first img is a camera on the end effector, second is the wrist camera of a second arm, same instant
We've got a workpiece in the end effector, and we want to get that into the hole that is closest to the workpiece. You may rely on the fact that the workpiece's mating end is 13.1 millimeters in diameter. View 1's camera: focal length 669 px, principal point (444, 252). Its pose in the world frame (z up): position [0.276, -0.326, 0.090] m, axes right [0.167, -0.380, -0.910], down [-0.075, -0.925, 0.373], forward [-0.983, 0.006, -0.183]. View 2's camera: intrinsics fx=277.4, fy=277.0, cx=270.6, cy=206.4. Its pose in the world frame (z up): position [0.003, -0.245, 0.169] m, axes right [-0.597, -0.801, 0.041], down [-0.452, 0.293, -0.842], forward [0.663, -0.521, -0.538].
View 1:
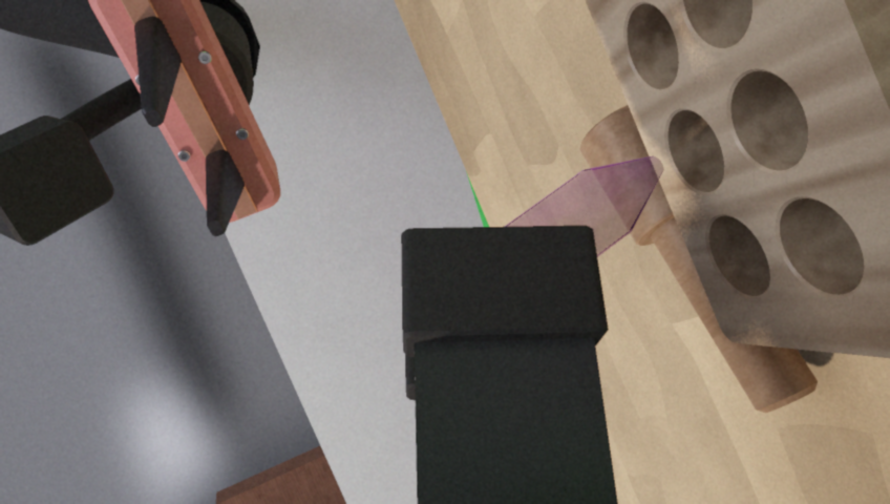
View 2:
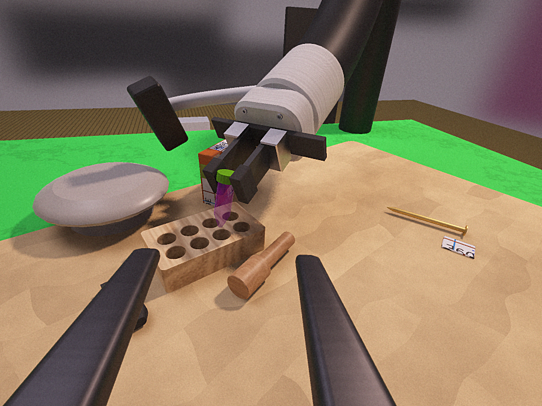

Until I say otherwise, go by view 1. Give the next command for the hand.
Tilt the workpiece's back end 12.8° toward the top of the picture, pivoting on its tip. Move the workpiece 0.9 mm away from the viewer. Then guide it straight in.
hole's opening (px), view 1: (692, 152)
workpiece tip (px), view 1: (656, 164)
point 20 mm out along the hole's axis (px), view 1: (592, 193)
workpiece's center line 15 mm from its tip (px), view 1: (590, 213)
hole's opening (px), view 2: (221, 234)
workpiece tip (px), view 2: (220, 226)
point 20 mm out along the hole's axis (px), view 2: (220, 214)
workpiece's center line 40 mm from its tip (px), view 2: (226, 181)
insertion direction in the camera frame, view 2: [-0.04, 0.84, 0.54]
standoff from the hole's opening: 7.6 mm
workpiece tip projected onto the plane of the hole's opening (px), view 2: (220, 233)
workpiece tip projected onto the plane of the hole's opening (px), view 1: (694, 148)
